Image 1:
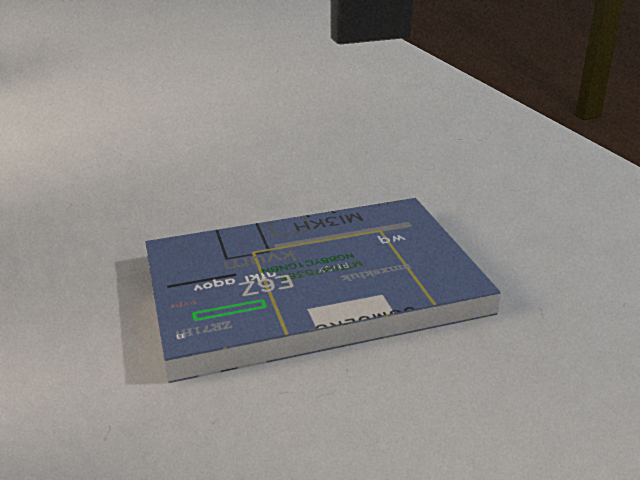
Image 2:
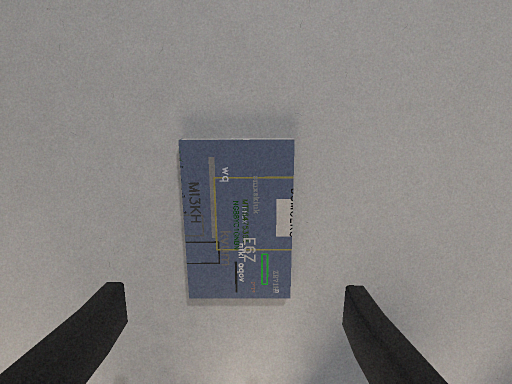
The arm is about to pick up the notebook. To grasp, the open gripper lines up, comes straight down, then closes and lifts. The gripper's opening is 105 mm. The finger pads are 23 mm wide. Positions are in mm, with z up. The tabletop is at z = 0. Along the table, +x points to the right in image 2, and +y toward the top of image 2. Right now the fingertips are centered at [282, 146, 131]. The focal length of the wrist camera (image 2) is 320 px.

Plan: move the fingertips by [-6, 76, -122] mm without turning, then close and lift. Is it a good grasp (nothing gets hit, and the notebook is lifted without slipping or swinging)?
No.

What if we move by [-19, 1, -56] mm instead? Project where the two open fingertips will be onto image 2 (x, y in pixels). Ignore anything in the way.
[131, 250] and [293, 252]

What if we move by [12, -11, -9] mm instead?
[157, 312] and [360, 315]

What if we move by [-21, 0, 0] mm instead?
[82, 303] and [300, 306]

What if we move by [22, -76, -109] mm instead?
[209, 304] and [330, 306]

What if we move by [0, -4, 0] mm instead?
[126, 310] and [343, 313]

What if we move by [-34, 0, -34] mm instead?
[91, 268] and [271, 270]

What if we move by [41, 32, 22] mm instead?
[200, 265] and [470, 268]

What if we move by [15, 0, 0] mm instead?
[156, 303] and [374, 306]
